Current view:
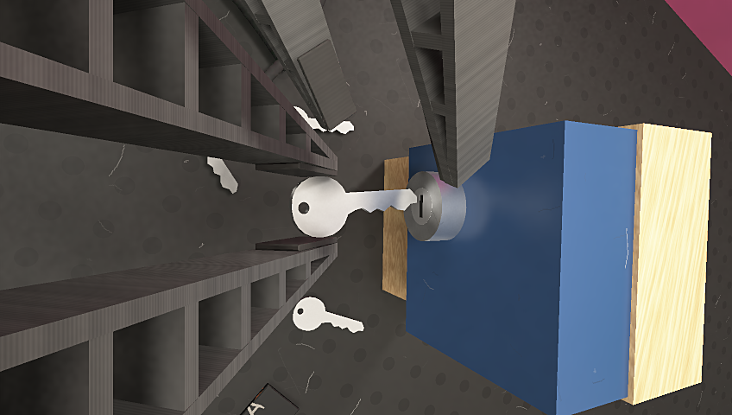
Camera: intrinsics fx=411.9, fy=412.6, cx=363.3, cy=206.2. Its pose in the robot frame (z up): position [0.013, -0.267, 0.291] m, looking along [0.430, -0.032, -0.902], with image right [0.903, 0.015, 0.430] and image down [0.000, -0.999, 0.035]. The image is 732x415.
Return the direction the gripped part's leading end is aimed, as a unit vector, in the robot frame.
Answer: [1.00, 0.07, -0.06]

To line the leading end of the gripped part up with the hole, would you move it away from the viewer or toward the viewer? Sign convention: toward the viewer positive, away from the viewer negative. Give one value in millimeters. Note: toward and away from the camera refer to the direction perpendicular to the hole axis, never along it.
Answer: 1

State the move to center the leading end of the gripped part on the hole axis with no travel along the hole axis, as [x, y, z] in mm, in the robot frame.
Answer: [0.0, -2.6, 1.5]

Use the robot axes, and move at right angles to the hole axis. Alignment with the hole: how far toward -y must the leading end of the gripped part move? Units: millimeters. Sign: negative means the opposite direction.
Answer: 3

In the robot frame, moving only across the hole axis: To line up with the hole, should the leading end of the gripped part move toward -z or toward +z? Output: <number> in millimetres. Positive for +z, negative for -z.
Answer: 1

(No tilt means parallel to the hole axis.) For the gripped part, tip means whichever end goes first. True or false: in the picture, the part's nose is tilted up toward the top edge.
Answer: True

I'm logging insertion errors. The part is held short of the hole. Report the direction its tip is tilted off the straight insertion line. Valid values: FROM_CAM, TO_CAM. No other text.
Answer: FROM_CAM

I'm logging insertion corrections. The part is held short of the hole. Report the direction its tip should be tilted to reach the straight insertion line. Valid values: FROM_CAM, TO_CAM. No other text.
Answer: TO_CAM
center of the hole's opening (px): [421, 206]
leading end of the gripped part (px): [415, 199]
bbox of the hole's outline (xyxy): [419, 194, 423, 217]
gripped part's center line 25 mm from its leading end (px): [359, 203]
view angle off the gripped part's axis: 54°
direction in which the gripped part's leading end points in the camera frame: [0.87, -0.07, 0.48]
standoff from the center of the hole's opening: 2 mm
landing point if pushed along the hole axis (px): [419, 199]
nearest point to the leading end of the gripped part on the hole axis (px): [417, 206]
